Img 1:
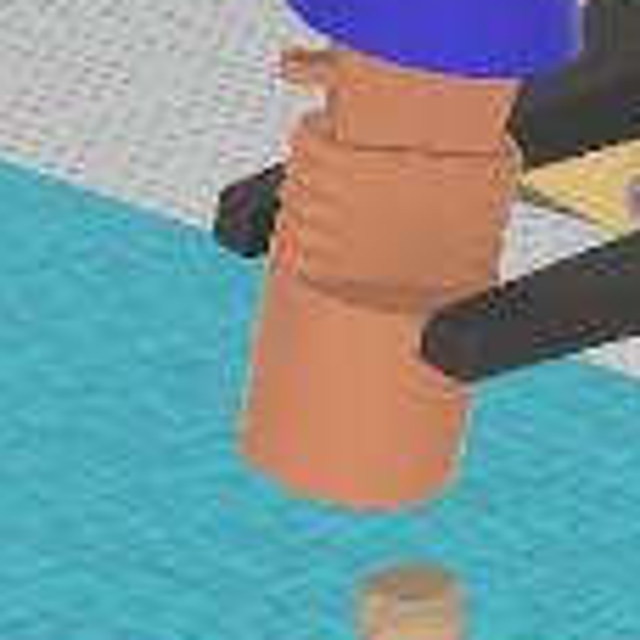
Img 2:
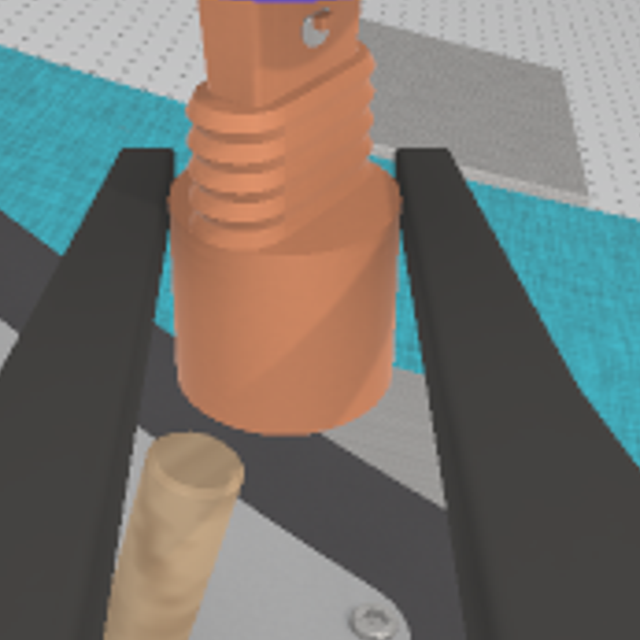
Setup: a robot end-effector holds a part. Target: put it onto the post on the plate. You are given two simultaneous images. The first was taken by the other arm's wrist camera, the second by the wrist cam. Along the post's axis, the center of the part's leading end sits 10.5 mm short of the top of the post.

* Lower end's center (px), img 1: (347, 451)
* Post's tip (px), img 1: (410, 581)
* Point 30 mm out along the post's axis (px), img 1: (411, 220)
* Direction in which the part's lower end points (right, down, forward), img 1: [-0.19, 0.82, 0.54]
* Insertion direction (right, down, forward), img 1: [-0.01, 0.91, 0.40]
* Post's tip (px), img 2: (196, 459)
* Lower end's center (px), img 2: (284, 370)
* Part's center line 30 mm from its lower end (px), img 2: (284, 42)
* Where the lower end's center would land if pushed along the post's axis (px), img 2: (255, 457)
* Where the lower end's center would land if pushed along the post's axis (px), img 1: (348, 571)
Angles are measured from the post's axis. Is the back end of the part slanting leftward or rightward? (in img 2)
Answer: It slants leftward.
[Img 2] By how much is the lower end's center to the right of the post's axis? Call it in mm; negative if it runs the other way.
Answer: 4.8
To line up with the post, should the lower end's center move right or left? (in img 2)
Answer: Left
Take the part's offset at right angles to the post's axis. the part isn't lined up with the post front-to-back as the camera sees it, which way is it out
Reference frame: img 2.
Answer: back, away from the camera
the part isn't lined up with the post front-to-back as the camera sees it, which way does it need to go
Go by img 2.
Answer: forward, toward the camera
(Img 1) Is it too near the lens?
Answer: No
